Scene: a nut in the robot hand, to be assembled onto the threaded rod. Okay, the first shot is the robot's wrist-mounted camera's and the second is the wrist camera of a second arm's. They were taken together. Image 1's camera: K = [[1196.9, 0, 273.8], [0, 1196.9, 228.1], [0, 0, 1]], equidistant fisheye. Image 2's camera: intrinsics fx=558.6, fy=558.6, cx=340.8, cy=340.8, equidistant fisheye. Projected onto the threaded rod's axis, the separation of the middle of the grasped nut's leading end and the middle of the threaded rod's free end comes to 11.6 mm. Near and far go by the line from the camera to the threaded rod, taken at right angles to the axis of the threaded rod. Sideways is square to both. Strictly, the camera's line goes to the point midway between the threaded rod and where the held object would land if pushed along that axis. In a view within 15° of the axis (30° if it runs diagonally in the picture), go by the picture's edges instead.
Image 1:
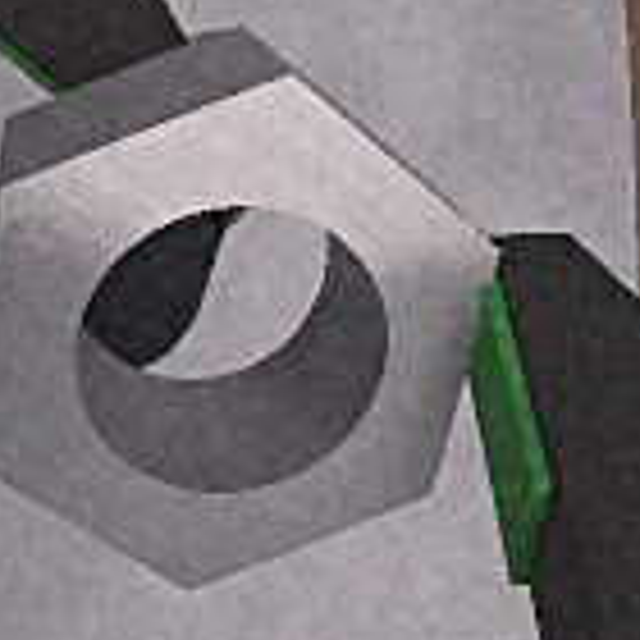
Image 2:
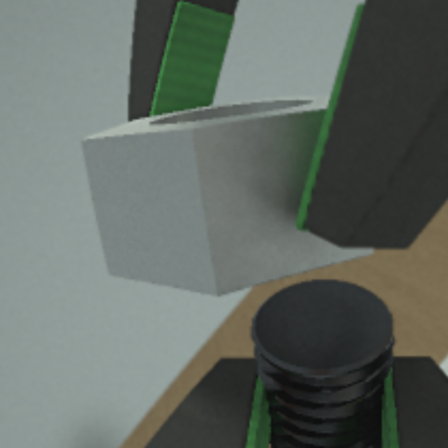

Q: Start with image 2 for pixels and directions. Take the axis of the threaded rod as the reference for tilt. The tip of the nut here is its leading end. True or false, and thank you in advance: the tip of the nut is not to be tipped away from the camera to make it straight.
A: False

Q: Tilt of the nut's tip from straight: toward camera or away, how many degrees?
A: Toward, 15°

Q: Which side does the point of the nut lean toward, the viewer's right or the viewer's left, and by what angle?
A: The viewer's right, 2°

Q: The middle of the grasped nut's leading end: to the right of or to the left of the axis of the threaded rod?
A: left

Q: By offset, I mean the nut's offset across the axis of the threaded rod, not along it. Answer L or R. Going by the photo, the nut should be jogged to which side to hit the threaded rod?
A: R

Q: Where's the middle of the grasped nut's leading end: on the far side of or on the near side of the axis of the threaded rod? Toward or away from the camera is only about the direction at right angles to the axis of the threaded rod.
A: far side

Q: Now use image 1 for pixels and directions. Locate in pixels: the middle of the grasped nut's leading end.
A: (197, 260)

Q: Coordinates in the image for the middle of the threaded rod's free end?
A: (91, 275)

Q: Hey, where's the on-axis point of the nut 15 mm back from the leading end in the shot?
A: (223, 328)

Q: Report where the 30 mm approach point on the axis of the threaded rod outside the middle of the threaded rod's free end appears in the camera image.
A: (23, 375)

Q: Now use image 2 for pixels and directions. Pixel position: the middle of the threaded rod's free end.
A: (322, 320)

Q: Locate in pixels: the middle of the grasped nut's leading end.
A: (247, 239)

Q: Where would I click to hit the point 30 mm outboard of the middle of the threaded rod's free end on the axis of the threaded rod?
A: (315, 144)

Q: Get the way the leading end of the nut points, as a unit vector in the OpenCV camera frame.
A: [0.07, 0.87, 0.48]

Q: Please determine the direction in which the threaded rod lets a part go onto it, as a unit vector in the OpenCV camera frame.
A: [0.01, 0.73, 0.69]

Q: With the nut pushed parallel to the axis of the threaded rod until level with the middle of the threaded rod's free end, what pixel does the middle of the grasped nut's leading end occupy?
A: (254, 296)

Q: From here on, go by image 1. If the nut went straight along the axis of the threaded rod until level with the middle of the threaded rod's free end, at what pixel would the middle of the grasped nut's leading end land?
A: (209, 231)
